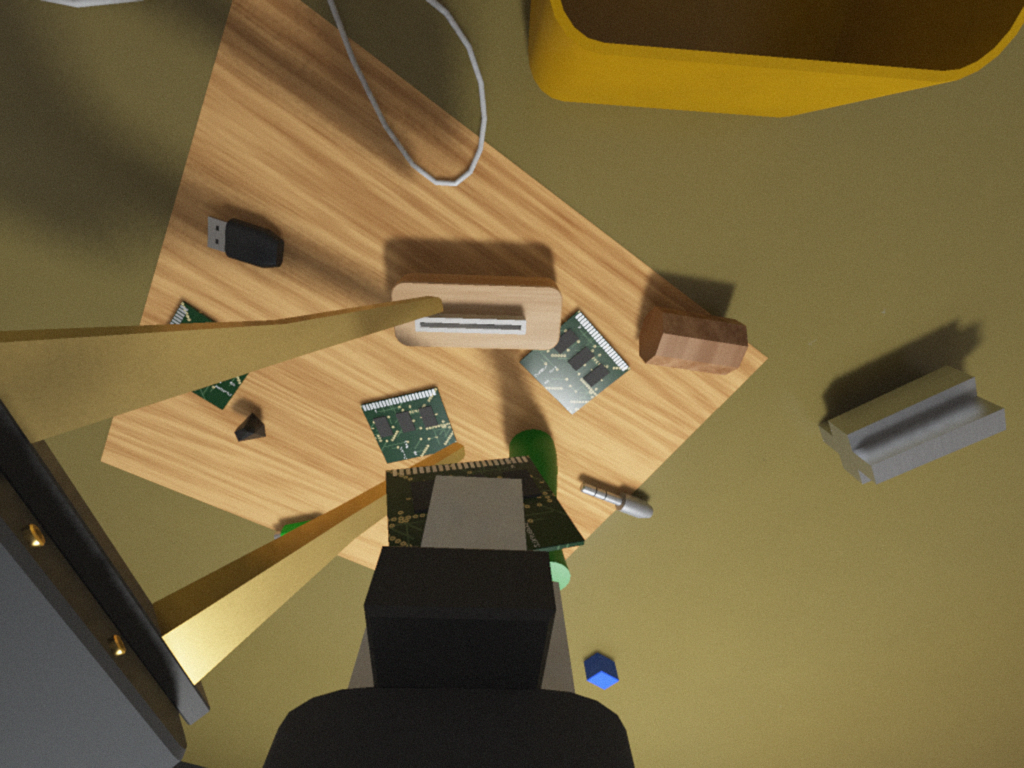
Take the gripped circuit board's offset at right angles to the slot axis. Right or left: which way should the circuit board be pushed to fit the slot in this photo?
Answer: It should be pushed to the left.

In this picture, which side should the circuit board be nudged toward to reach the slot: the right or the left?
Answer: It should be nudged toward the left.

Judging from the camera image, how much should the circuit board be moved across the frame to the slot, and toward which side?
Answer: 4.5 mm toward the left

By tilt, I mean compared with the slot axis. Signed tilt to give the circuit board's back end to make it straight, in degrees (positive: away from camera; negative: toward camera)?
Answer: +8°

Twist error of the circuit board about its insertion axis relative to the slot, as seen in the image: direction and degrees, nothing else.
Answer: clockwise 2°

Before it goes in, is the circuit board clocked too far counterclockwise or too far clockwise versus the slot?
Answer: clockwise

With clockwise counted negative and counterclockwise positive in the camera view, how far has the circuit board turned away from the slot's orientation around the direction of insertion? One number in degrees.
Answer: -2°

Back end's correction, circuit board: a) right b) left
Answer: b

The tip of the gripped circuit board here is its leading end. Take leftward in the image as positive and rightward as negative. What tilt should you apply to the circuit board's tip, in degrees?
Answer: -14°

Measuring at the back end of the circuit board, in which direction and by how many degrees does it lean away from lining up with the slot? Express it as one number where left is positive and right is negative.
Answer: -14°

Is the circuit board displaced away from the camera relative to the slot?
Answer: Yes
